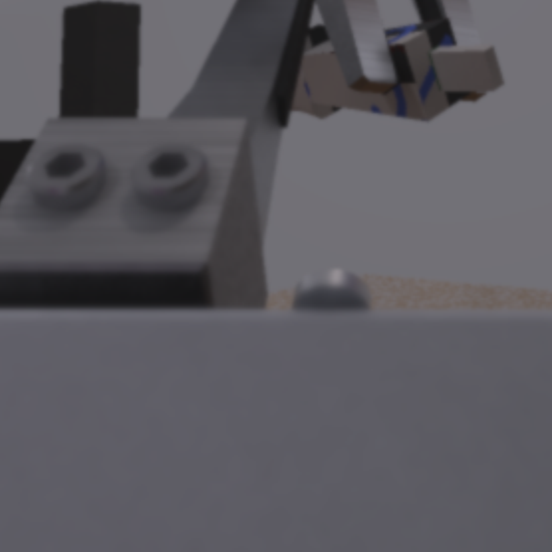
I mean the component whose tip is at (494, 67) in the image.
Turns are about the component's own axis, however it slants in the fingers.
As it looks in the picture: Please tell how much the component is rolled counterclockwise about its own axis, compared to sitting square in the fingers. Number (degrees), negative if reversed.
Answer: +27.7

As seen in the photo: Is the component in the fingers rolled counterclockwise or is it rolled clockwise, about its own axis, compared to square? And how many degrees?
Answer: 27.7 deg counterclockwise

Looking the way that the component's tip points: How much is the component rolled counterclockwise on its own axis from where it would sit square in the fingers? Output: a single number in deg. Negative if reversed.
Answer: -27.7

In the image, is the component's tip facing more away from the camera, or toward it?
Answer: Toward
